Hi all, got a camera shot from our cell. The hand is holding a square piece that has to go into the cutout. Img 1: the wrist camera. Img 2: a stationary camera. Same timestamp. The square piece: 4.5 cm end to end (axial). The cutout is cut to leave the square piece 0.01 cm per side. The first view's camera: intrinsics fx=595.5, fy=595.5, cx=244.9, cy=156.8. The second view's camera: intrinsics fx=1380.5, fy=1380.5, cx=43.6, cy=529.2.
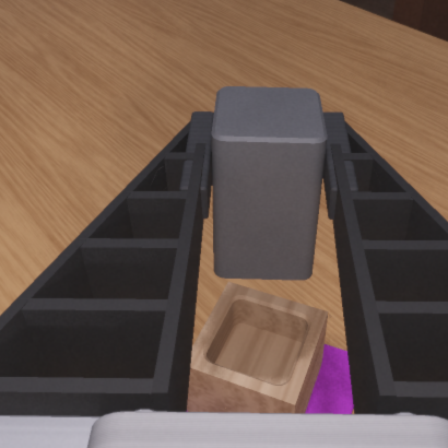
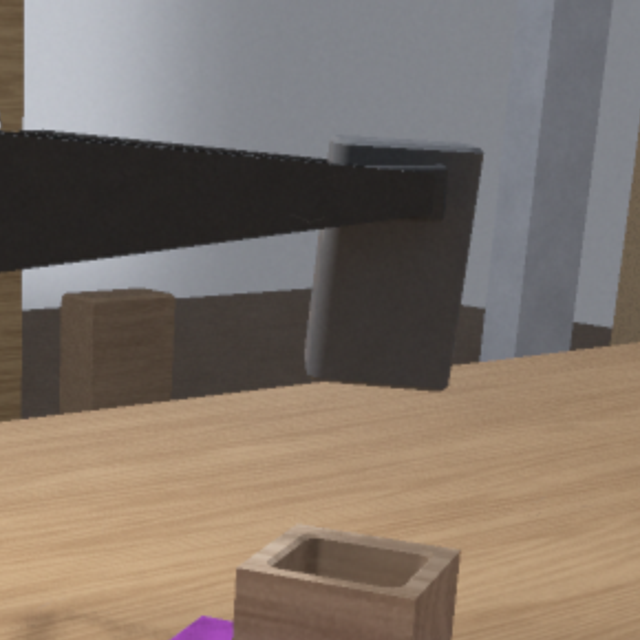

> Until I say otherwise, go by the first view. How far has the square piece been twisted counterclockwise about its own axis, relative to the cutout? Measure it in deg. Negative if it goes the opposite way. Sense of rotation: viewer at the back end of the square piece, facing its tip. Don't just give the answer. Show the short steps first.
Across its tip, its midline runs from (218, 246) to (306, 248)
Matched to the cutout, that would run from (222, 236) to (304, 259)
So it's rolled about 20° counterclockwise
Final answer: 20
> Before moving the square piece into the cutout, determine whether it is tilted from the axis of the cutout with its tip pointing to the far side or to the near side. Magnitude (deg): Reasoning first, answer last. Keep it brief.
If it were straight, the square piece would be seen about 45° from end-on
It's seen about 48° from end-on
Its back end leans 48 - 45 = 3° to the far side, so its tip points to the near side
Final answer: 3° to the near side
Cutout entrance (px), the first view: (258, 337)
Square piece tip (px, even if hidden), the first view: (262, 247)
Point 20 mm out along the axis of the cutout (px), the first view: (259, 295)
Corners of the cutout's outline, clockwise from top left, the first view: (235, 294), (310, 318), (284, 386), (202, 357)
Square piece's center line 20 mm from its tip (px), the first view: (265, 192)
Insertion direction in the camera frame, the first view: [0.00, 0.81, 0.59]
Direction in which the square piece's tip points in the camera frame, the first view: [-0.02, 0.83, 0.55]
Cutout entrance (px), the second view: (351, 558)
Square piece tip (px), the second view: (372, 373)
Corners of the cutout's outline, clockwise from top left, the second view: (266, 565), (310, 532), (432, 552), (397, 588)
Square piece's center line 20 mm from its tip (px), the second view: (386, 273)
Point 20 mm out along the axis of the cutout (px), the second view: (358, 465)
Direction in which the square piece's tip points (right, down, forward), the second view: [-0.06, 0.95, 0.31]
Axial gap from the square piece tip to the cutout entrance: 39.3 mm
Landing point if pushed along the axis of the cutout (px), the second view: (357, 560)
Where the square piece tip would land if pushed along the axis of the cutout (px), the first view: (260, 334)
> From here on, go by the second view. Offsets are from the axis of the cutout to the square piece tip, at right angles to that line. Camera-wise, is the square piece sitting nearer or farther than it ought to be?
nearer
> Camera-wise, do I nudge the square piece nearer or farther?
farther
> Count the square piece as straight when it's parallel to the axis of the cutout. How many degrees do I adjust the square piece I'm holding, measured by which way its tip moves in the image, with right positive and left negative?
3°
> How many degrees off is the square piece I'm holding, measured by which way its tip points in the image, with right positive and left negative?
-3°
